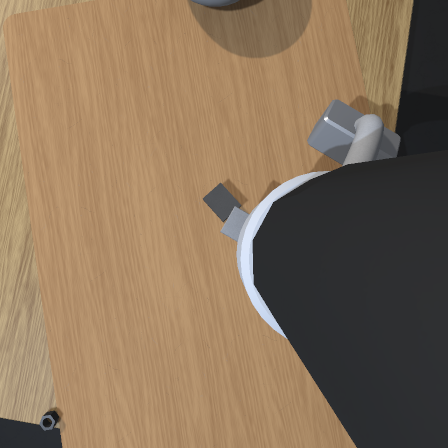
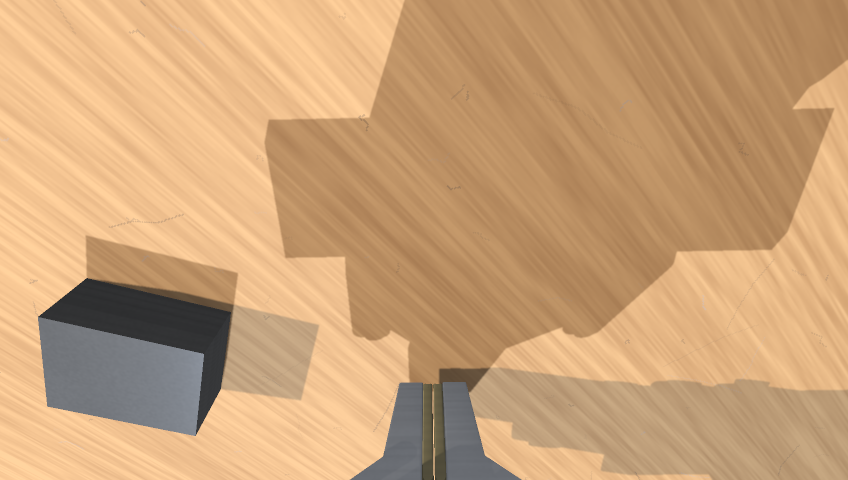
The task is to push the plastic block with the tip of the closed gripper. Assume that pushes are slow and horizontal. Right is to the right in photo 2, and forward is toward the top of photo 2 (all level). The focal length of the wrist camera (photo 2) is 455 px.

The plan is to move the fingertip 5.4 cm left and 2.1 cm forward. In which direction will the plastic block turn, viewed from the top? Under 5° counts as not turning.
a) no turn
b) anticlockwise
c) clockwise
b

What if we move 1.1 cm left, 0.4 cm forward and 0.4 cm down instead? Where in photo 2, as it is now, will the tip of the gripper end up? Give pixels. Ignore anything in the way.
(385, 379)

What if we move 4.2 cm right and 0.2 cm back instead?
(625, 413)

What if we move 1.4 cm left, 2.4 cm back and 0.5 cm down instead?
(376, 459)
